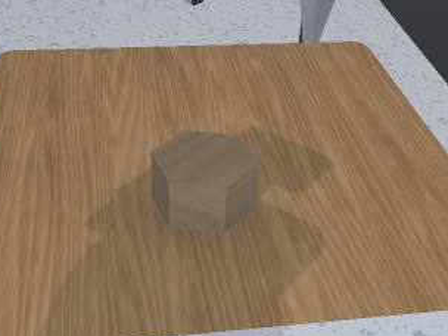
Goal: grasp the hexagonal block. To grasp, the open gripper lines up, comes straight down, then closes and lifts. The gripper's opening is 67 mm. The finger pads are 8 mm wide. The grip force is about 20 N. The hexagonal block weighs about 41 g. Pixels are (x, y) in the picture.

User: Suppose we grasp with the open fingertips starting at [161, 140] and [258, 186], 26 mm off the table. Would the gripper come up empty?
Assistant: No.
